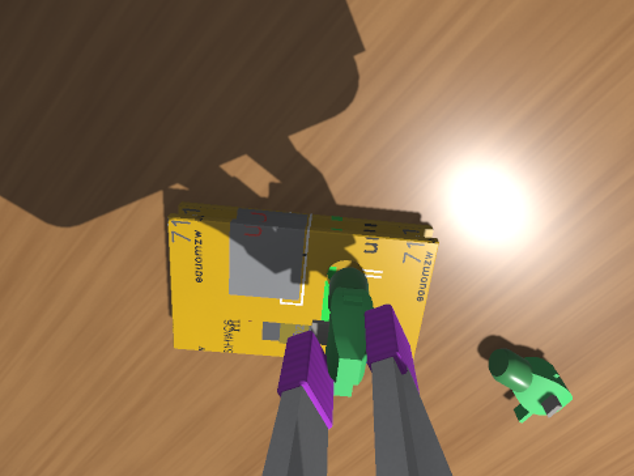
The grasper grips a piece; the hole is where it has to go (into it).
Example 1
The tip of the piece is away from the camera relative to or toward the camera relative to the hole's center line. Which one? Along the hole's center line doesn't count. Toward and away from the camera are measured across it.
Toward

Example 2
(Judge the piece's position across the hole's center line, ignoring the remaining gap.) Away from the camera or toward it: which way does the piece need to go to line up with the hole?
away

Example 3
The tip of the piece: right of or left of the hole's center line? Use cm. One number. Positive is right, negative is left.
0.1
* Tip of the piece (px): (348, 280)
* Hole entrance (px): (345, 277)
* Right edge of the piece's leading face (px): (364, 280)
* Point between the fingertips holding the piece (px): (349, 342)
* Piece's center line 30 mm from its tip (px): (348, 352)
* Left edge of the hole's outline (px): (326, 278)
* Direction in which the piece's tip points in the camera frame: [0.00, -0.32, 0.95]
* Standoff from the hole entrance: 0.3 cm
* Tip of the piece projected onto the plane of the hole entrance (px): (348, 274)
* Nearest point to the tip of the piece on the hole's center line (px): (345, 283)
